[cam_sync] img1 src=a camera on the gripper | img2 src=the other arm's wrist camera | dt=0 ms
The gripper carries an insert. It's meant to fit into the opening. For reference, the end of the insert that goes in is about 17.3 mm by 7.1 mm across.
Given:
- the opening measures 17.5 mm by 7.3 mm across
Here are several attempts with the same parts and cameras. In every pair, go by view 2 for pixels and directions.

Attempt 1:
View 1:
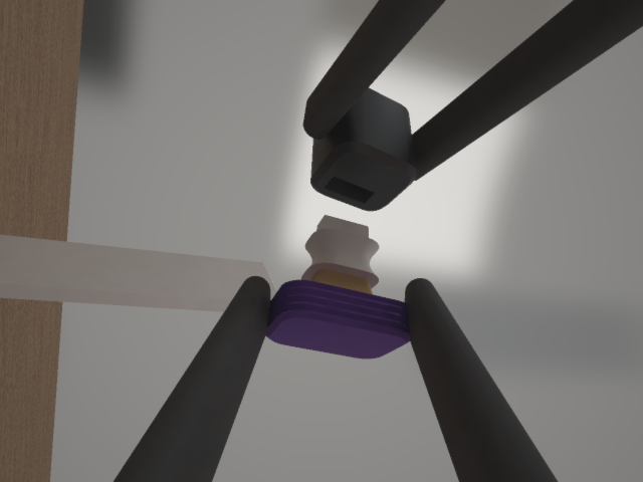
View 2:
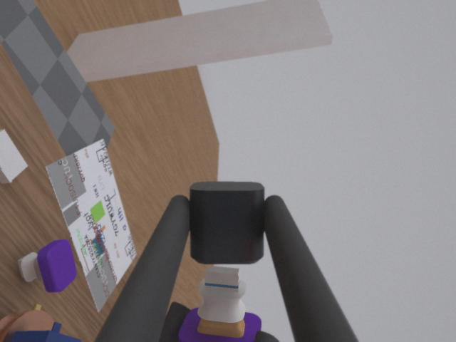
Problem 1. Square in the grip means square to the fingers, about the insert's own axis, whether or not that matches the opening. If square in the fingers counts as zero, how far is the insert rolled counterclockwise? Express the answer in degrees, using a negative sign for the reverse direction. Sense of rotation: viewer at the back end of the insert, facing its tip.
-21
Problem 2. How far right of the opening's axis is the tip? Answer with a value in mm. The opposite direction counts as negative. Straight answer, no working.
0
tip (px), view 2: [222, 270]
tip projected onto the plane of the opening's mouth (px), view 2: [222, 246]
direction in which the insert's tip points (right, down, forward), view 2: [0.02, -0.99, -0.14]

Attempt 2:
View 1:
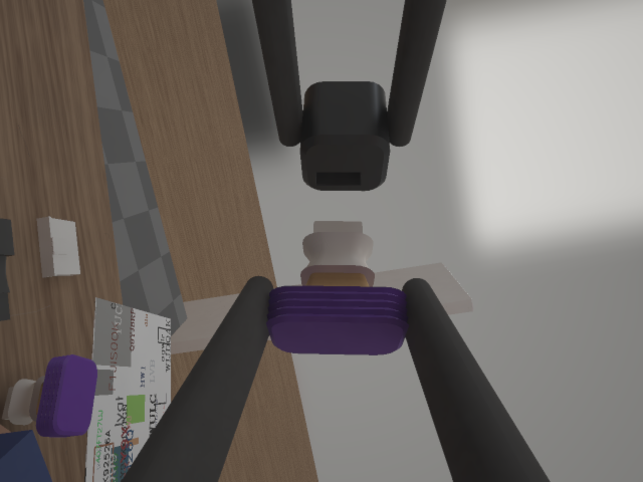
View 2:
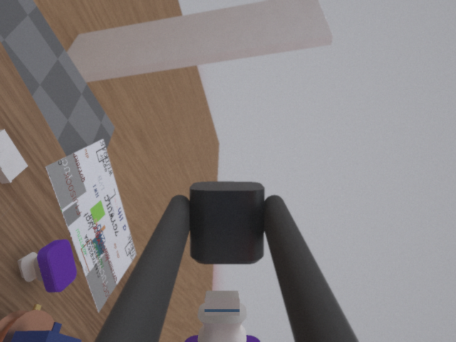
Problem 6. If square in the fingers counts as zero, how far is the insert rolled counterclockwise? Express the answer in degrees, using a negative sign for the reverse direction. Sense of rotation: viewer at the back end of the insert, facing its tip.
0
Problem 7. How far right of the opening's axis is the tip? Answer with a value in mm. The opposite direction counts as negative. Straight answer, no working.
0
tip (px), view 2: [222, 293]
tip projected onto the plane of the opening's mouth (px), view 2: [222, 249]
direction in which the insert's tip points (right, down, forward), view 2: [0.00, -1.00, -0.09]
